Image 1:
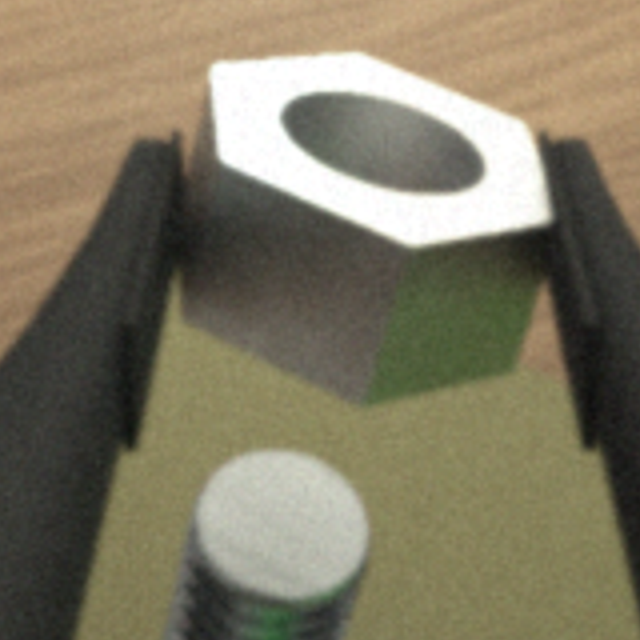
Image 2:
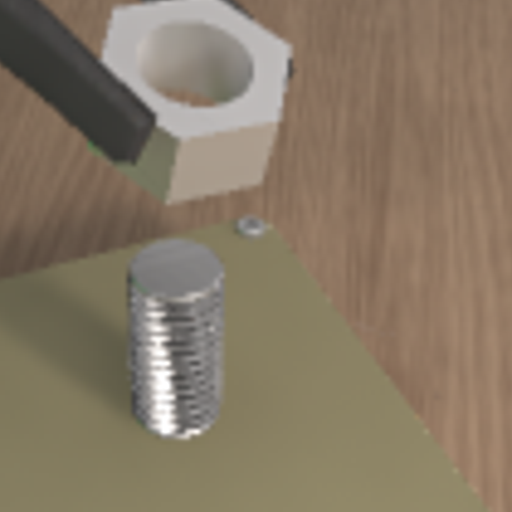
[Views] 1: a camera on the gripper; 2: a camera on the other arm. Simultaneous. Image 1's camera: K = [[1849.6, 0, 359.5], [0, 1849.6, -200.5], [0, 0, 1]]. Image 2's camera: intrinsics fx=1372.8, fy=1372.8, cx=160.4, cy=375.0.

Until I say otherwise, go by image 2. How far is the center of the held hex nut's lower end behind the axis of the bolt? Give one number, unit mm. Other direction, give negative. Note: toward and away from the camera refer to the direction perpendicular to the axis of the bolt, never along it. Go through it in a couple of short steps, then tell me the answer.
Image 2: lower end at [180, 130], bolt at [176, 267]
Image 1: lower end at [338, 294], bolt at [283, 521]
Let g be the gap along the axis, d the offset away from image 2's camera, and s the offset to the right in image 2
s ≈ 0.7 mm
In image 2 it looks 20.1 mm out along the axis: 0.77 g + 0.63 d = 20.1
In image 1 it looks 16.9 mm out along the axis: 0.62 g - 0.61 d + 0.48 s = 16.9
Solving: g = 26.4 mm, d = -0.3 mm
Answer: -0.3
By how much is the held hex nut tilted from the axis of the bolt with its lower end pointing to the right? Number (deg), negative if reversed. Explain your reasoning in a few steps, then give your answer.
Lower end at [180, 130]
10 mm back along its center line: [191, 81]
If it were straight, that would be at [181, 71]
The difference has a component of 10.1 px to the right
At about 7.06 px/mm, that's 10.1 / 7.06 = 1.4 mm
Its top leans asin(1.4 / 10) = 8° that way, so its lower end points to the left
Answer: -8
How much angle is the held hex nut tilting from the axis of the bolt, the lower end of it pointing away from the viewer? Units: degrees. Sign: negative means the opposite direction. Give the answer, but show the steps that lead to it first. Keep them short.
If it were straight, the held hex nut would be seen about 56° from end-on
It's seen about 44° from end-on
Its top leans 56 - 44 = 12° toward the viewer, so its lower end points away from the viewer
Answer: 12
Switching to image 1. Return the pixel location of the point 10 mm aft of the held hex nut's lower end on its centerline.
[370, 181]
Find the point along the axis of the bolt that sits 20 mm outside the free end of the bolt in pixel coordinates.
[326, 358]
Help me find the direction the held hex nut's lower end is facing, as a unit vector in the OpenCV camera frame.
[-0.25, 0.93, 0.26]
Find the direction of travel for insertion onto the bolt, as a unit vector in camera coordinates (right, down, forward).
[-0.19, 0.84, 0.50]
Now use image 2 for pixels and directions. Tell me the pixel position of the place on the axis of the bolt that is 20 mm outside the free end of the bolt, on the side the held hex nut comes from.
[176, 164]
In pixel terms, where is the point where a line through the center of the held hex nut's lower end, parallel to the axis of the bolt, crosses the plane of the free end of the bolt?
[180, 268]
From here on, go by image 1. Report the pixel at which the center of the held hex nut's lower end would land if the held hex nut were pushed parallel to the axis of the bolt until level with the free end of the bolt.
[280, 514]
